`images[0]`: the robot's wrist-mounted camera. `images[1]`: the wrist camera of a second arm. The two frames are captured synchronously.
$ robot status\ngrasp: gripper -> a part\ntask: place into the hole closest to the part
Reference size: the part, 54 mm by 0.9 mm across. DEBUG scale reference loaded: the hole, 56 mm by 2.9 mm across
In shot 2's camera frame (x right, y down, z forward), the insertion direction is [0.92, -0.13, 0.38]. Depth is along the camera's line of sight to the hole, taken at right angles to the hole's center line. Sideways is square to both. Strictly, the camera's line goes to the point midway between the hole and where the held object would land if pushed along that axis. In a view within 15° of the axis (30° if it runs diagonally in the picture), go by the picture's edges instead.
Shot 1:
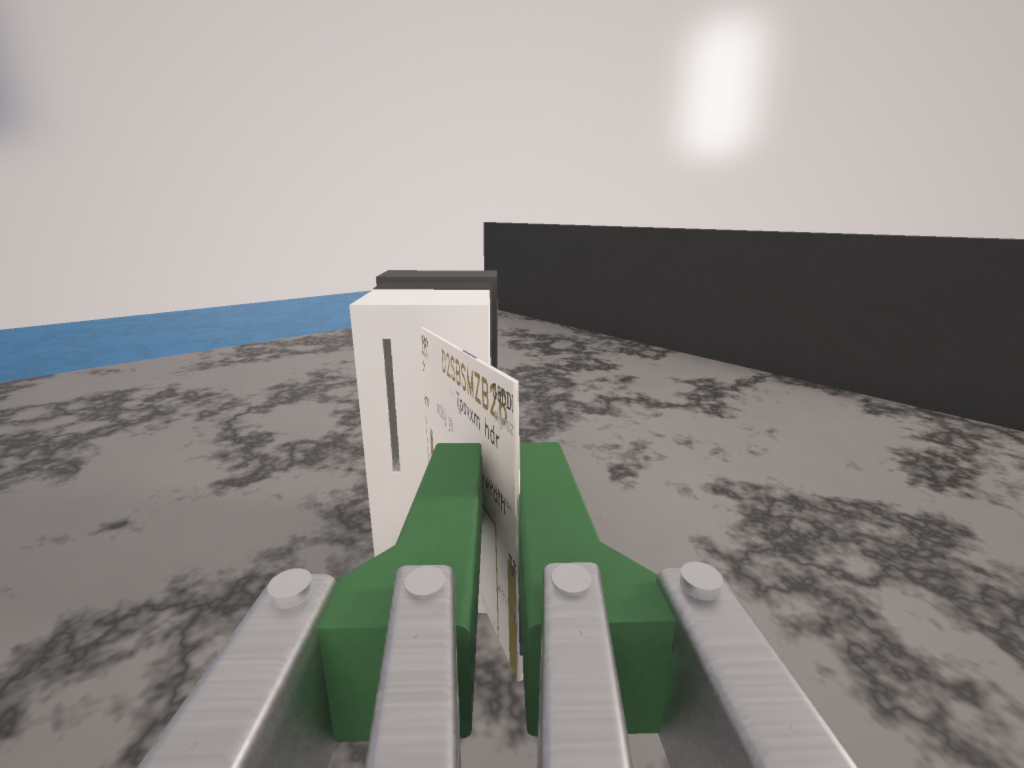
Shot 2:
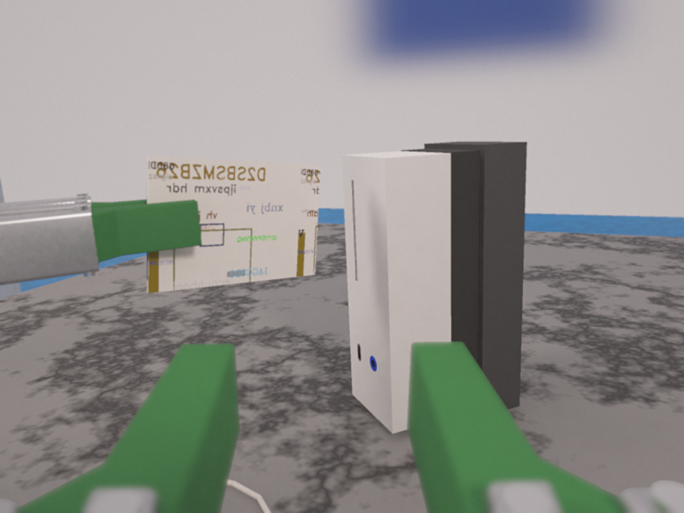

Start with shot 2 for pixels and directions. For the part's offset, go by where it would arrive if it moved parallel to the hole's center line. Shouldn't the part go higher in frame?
No
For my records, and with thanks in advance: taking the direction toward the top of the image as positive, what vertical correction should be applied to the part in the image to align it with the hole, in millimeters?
-8 mm
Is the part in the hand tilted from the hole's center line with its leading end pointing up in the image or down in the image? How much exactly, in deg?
Down, 3°
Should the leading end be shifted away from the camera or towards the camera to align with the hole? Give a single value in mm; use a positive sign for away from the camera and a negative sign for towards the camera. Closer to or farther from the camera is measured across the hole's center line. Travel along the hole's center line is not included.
+20
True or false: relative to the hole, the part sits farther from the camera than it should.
False
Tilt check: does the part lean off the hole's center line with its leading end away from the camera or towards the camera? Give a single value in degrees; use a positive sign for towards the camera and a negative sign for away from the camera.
-19
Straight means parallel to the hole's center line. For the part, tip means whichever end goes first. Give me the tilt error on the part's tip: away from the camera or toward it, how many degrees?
Away from the camera, 19°
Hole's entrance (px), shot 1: (391, 408)
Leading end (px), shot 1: (426, 408)
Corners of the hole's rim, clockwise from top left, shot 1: (382, 339), (390, 339), (400, 471), (393, 471)
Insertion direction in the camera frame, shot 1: [-0.03, -0.31, 0.95]
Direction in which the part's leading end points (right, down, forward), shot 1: [-0.34, -0.18, 0.92]
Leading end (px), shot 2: (317, 220)
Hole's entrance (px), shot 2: (354, 231)
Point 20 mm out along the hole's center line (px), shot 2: (320, 236)
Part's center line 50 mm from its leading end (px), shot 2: (228, 223)
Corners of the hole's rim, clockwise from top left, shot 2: (351, 179), (353, 180), (357, 282), (355, 280)
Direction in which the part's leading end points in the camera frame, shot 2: [0.74, -0.06, 0.67]
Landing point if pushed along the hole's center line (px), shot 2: (368, 214)
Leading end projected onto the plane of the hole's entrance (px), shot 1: (436, 380)
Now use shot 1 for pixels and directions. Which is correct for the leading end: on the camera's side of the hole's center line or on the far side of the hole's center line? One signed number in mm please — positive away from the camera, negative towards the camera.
-18
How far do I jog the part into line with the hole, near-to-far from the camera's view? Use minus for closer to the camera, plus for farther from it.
+18 mm
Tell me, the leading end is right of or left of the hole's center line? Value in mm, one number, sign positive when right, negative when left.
+11
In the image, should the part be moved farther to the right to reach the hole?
No
